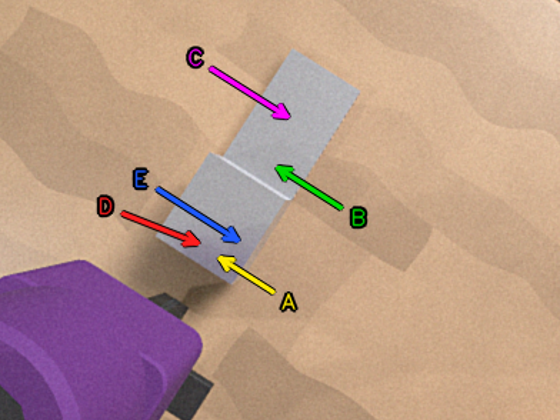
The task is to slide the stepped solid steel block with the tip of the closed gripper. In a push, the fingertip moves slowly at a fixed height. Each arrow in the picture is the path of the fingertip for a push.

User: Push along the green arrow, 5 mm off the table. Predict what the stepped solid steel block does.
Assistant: It slides, and turns counterclockwise by about 20° (seen from above).
